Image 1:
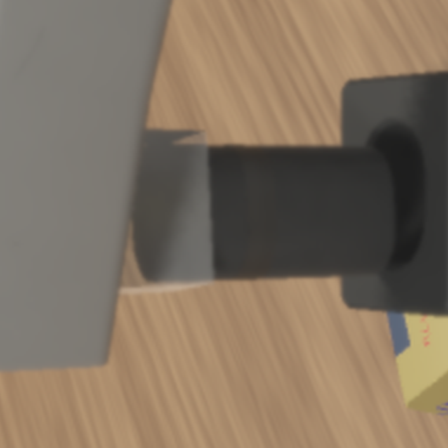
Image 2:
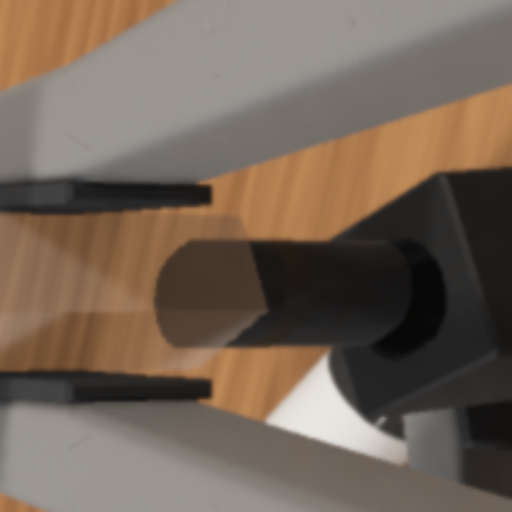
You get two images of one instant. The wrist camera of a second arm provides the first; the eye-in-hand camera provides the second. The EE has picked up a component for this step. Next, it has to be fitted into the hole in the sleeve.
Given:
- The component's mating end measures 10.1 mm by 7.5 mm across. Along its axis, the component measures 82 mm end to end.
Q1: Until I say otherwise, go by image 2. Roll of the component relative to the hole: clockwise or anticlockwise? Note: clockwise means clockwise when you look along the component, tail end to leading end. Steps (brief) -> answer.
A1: Across its leading end, its midline runs from (363, 254) to (387, 333)
Matched to the hole, that would run from (366, 253) to (384, 334)
So it's rolled about 6° anticlockwise
Answer: anticlockwise
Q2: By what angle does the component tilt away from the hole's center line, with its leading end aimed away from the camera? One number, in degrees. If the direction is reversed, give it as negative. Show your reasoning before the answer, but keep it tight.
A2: If it were straight, the component would be seen about 51° from end-on
It's seen about 53° from end-on
Its tail end leans 53 - 51 = 2° further from the camera, so its leading end points nearer to the camera
Answer: -2
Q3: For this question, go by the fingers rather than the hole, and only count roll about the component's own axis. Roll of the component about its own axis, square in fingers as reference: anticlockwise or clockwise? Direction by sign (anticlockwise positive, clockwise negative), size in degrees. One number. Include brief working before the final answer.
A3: Across its leading end, its midline runs from (363, 254) to (387, 333)
Square in the fingers, that would run from (375, 250) to (375, 337)
So it's rolled about 26° anticlockwise
Answer: 26
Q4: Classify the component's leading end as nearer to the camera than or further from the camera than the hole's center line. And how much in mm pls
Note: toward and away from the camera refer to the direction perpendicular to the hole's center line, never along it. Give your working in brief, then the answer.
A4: Image 2: leading end at (375, 293), hole at (399, 299)
Image 1: leading end at (372, 210), hole at (392, 194)
Let g be the gap along the axis, d the offset away from image 2's camera, and s the offset downward in image 2
s ≈ -0.7 mm
In image 2 it looks 1.8 mm out along the axis: 0.77 g + 0.64 d = 1.8
In image 1 it looks 1.3 mm across the axis (down is positive): 0.96 d + 0.27 s = 1.3
Solving: g = 1.0 mm, d = 1.6 mm
Answer: further, 1.6 mm
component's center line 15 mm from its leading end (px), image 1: (190, 212)
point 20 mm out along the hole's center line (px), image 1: (155, 194)
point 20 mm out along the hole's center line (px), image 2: (195, 321)
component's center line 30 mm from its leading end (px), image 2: (54, 294)
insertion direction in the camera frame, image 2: [0.90, -0.09, 0.43]
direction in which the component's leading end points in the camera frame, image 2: [0.92, 0.00, 0.40]
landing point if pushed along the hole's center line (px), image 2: (385, 292)
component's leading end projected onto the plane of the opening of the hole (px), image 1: (384, 210)
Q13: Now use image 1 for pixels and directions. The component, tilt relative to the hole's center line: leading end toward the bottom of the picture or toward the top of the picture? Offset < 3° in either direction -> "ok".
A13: ok
